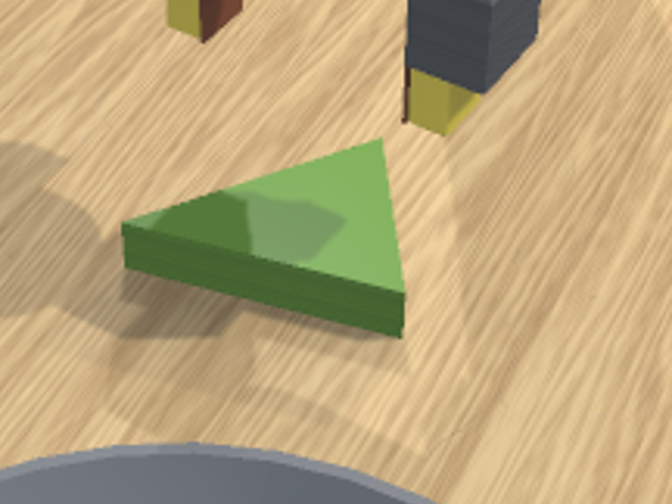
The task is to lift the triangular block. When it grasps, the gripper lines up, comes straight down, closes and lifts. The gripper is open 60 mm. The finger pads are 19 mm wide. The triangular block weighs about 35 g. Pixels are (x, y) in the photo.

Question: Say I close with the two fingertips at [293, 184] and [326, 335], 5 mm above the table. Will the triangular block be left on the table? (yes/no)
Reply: no
